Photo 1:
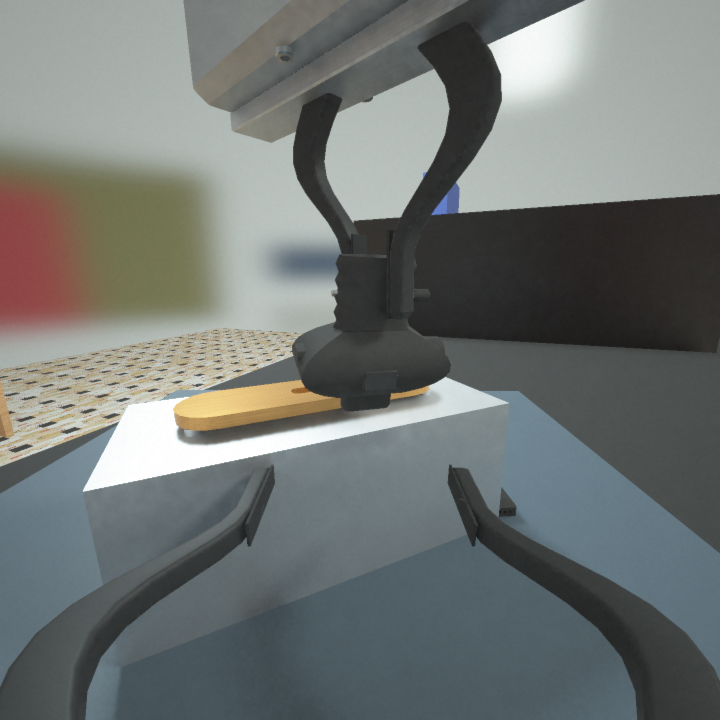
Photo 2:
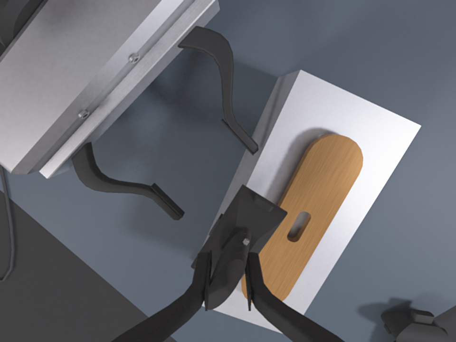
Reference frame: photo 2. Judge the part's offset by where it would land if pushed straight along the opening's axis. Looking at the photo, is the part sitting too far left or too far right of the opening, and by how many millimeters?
Too far left, 27 mm

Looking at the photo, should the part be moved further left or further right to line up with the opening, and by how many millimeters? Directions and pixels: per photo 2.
Further right, 27 mm

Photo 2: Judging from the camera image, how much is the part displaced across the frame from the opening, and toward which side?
27 mm toward the left

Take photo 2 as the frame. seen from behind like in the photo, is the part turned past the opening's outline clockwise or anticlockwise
clockwise

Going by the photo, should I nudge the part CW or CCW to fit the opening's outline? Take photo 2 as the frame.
Nudge it 7° CCW.

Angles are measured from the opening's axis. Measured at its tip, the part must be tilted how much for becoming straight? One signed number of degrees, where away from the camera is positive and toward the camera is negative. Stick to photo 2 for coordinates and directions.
-6°

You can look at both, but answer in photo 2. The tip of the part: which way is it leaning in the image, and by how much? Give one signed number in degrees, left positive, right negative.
-8°

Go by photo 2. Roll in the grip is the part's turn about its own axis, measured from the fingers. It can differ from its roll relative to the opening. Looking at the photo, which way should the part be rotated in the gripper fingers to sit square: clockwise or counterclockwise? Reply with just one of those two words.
counterclockwise

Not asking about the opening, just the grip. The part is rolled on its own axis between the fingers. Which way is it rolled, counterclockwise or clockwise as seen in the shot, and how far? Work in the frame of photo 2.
Clockwise, 30°

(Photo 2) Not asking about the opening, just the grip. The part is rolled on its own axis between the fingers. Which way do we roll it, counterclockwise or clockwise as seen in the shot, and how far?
Counterclockwise, 30°

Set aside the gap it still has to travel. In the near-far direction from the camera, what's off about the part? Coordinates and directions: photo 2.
It's too near the camera.

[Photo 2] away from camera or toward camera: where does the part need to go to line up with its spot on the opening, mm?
away from camera, 11 mm
